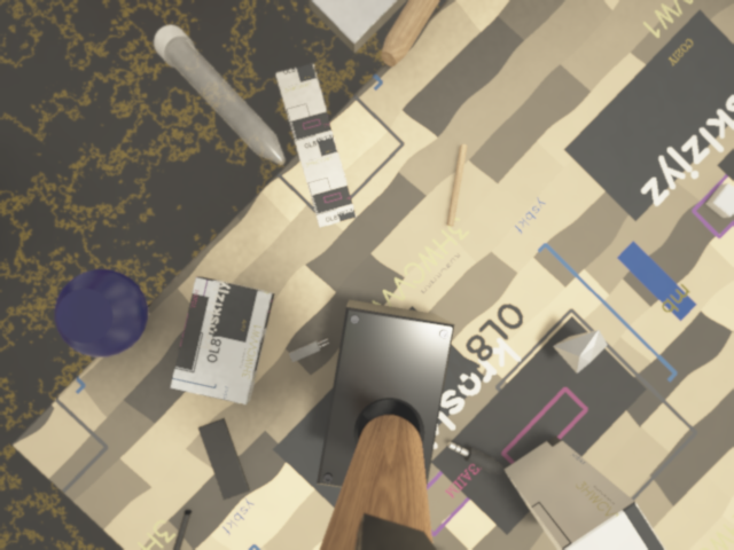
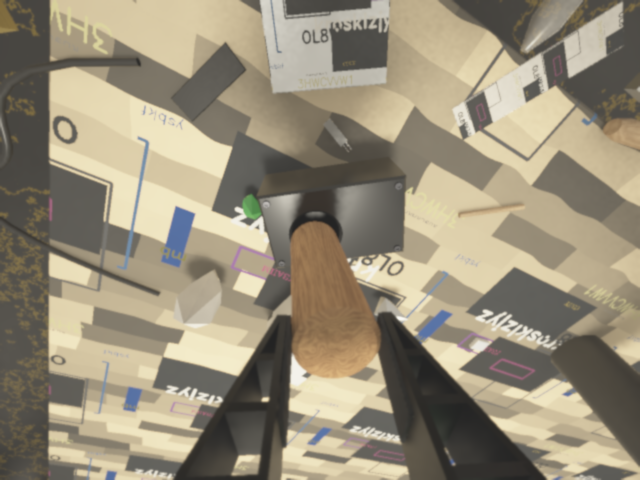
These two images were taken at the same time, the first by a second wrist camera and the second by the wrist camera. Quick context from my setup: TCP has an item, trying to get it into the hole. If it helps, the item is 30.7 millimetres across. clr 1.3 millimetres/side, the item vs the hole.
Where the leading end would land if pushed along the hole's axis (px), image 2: (313,235)
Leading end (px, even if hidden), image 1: (390,446)
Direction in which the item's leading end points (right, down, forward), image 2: [-0.11, -0.36, 0.93]
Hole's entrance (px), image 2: (315,235)
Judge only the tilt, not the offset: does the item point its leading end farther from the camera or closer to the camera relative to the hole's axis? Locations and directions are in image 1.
Farther
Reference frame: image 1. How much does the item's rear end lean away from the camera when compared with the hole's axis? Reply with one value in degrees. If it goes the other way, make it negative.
-8
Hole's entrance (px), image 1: (389,433)
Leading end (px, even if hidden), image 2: (314,242)
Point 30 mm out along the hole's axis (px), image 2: (317,260)
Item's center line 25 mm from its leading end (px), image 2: (317,259)
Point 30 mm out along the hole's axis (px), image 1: (395,469)
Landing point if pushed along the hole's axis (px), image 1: (388,435)
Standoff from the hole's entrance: 9.9 mm
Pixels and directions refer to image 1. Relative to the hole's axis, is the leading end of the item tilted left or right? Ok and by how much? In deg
7° right
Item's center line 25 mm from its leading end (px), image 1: (387,472)
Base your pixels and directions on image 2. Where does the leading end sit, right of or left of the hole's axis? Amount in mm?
1.4 mm left
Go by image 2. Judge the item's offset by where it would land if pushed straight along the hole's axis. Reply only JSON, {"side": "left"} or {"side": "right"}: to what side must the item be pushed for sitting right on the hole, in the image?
{"side": "right"}
